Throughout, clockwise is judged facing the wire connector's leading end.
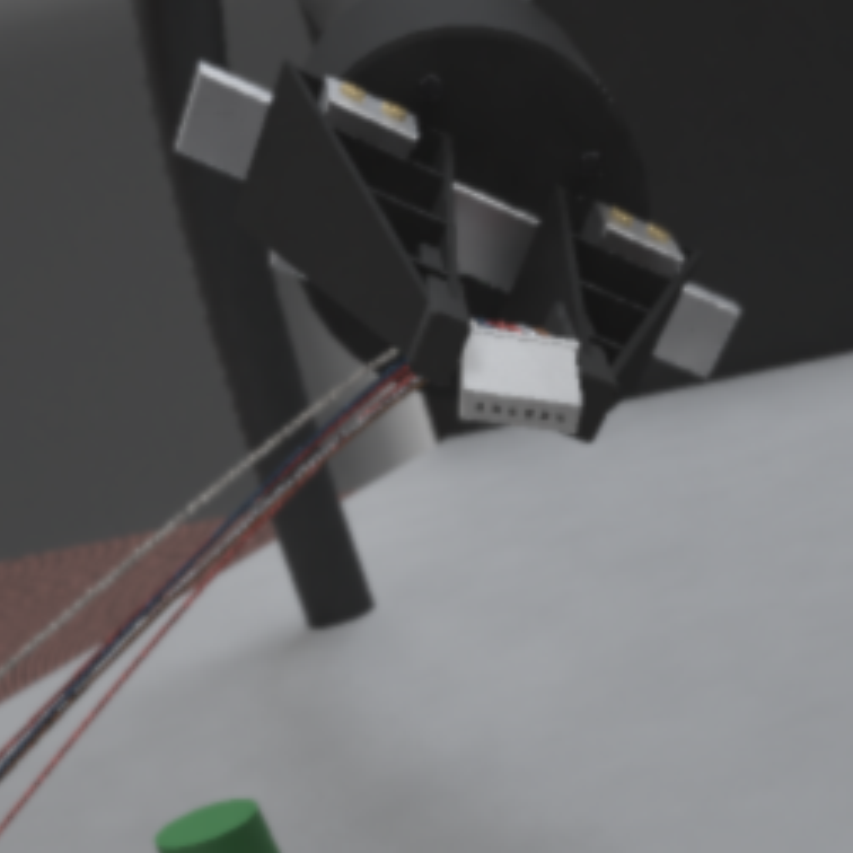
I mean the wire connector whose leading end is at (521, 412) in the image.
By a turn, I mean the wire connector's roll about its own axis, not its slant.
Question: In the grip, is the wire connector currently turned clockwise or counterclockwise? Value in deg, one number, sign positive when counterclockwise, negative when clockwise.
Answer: 15.4
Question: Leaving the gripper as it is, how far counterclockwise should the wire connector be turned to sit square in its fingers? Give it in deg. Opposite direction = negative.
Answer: -15.4
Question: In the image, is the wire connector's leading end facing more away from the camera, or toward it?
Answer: Toward
